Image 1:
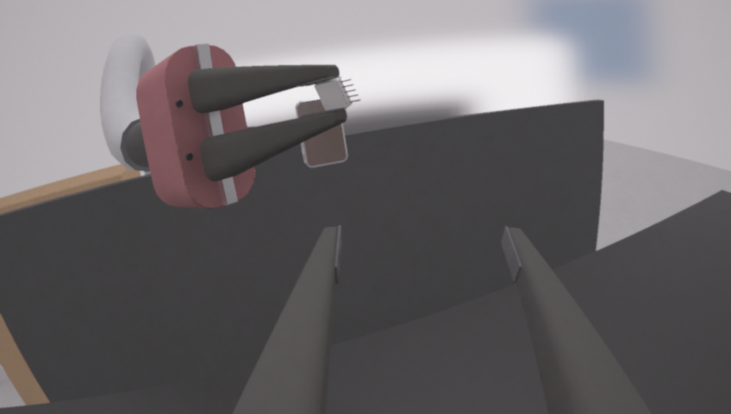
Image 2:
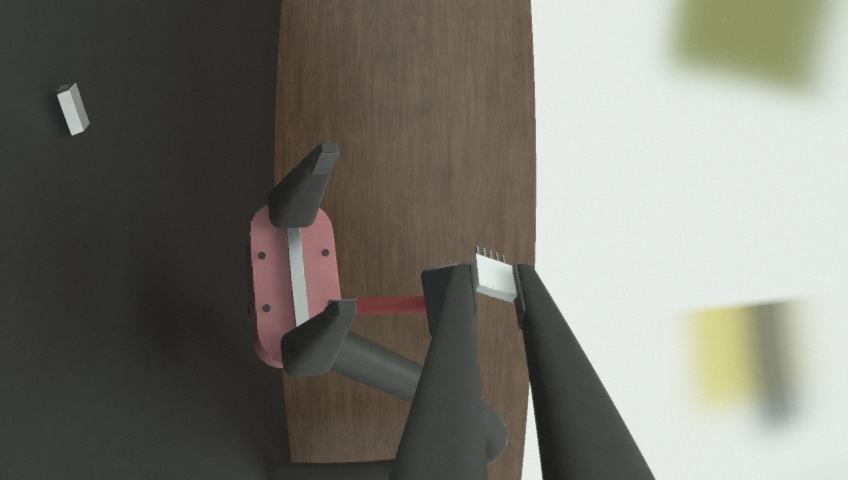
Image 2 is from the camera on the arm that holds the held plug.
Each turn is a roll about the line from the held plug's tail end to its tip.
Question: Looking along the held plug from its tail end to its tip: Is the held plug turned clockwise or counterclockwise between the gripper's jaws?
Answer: Clockwise
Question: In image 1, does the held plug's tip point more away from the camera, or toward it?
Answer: Toward
